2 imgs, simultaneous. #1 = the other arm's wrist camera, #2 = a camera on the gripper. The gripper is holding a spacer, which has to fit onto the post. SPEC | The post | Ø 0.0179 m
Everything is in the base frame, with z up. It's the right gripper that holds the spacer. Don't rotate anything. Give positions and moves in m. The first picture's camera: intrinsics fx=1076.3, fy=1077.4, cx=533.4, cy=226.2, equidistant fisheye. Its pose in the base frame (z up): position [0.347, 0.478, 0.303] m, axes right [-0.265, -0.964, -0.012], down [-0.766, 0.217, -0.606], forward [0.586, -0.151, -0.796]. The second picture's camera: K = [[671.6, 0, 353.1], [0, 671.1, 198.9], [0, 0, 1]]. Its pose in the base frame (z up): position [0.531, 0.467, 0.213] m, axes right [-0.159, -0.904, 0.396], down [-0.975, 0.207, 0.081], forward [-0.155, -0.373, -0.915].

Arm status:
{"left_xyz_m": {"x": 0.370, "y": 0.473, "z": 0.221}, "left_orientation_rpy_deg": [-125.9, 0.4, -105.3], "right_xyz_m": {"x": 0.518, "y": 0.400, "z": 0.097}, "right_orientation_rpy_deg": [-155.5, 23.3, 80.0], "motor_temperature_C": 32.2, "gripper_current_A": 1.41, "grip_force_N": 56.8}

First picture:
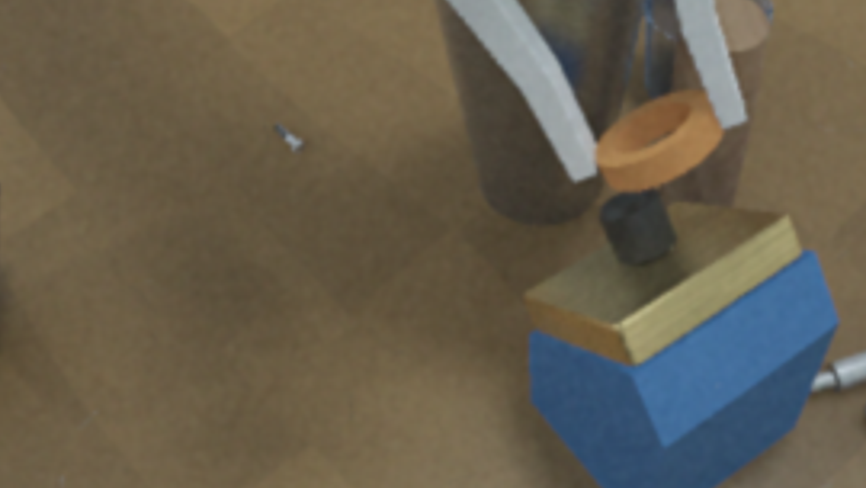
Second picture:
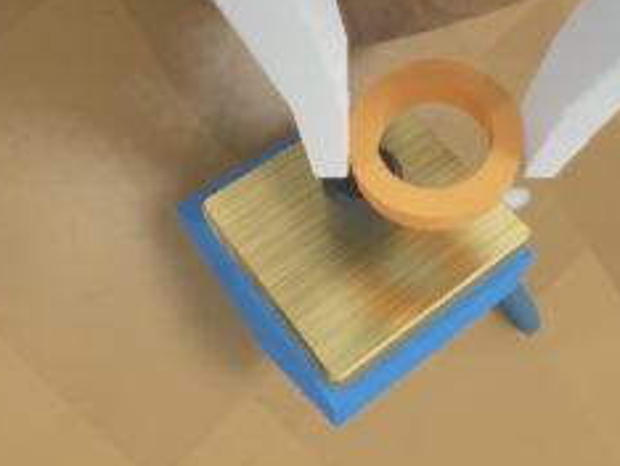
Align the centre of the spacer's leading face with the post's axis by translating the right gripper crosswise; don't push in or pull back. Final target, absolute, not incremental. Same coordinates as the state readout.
{"x": 0.521, "y": 0.413, "z": 0.091}
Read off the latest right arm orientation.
[-155.5, 23.3, 80.0]
